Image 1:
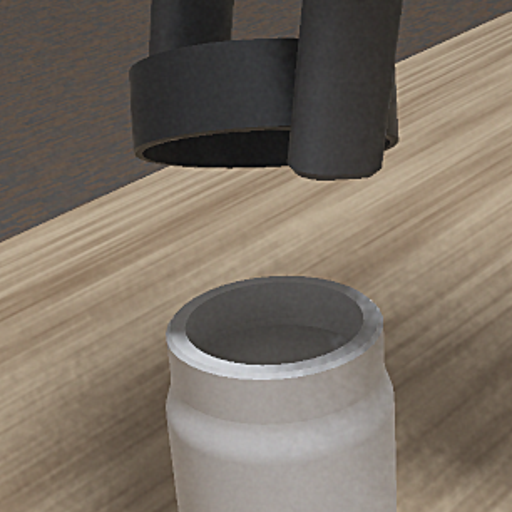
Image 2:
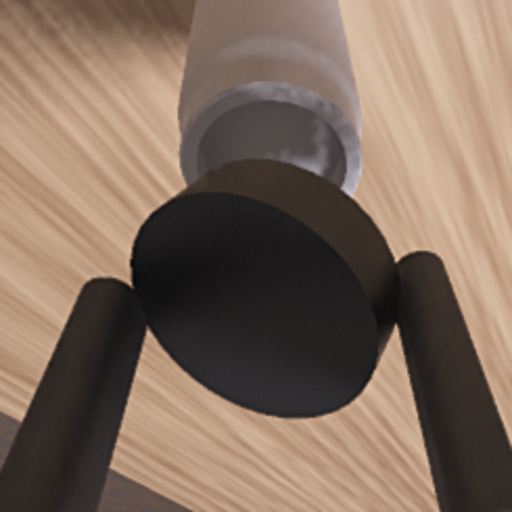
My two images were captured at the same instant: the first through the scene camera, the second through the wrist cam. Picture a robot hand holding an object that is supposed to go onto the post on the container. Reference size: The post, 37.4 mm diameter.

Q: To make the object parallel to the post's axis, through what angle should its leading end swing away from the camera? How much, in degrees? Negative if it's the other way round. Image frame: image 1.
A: 28.3
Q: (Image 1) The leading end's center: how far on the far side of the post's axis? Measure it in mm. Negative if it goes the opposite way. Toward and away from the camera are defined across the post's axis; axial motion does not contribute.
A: -1
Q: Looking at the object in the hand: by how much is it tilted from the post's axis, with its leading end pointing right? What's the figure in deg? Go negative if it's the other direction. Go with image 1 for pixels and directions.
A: -1.2
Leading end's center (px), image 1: [266, 150]
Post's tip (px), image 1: [274, 321]
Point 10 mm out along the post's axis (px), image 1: [270, 268]
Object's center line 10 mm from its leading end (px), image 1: [263, 86]
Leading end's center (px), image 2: [283, 276]
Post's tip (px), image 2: [273, 169]
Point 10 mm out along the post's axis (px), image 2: [273, 199]
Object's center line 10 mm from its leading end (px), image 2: [256, 309]
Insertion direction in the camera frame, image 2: [-0.11, -0.76, 0.64]
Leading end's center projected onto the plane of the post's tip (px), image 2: [279, 167]
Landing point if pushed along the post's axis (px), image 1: [279, 323]
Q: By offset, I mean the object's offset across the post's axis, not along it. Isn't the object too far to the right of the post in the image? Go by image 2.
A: Yes
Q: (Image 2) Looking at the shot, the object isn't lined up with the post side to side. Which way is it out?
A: Right
